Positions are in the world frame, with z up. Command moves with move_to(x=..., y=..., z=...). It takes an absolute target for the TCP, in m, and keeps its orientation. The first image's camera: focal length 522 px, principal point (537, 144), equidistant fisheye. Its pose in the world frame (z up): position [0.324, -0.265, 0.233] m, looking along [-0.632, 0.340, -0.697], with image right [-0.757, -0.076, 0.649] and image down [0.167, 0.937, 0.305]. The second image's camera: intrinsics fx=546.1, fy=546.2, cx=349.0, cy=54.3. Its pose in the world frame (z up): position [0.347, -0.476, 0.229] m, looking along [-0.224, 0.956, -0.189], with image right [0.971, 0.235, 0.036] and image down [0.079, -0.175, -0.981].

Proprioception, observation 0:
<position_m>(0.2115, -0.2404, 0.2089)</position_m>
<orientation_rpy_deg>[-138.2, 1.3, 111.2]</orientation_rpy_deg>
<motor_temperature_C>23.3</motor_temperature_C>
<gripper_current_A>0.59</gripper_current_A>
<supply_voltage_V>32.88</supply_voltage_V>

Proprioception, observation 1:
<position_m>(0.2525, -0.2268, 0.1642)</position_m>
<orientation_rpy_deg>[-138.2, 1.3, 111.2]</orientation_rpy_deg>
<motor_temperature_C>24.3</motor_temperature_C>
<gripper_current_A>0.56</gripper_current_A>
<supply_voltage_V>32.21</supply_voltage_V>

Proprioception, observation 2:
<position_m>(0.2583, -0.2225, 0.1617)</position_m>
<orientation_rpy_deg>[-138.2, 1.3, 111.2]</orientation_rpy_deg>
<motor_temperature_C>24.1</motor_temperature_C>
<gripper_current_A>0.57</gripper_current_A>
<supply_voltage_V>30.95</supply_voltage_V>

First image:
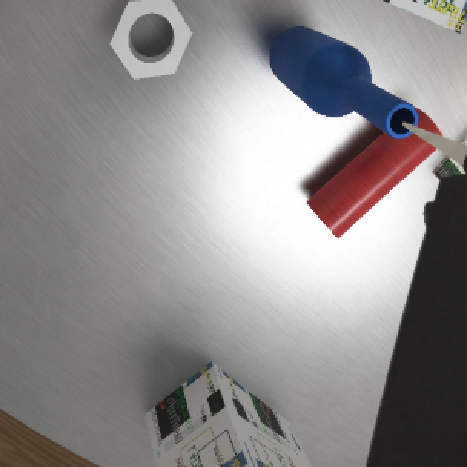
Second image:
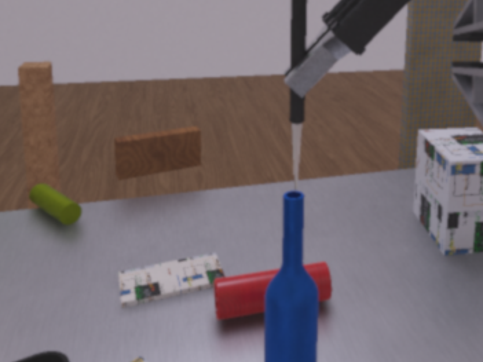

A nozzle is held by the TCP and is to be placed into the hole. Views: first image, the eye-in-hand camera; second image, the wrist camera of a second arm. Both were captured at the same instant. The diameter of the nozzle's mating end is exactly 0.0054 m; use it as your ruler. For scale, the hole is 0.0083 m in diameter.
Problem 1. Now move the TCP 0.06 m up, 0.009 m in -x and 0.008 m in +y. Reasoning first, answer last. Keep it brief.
Now at (0.2583, -0.2225, 0.1617)
Move by (-0.0090, 0.0080, 0.0600)
x: 0.2583 - 0.0090 = 0.2493
y: -0.2225 + 0.0080 = -0.2145
z: 0.1617 + 0.0600 = 0.2217
Final answer: move_to(x=0.2493, y=-0.2145, z=0.2217)
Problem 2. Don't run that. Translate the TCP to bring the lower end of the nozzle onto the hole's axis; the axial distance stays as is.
move_to(x=0.2571, y=-0.2222, z=0.1617)
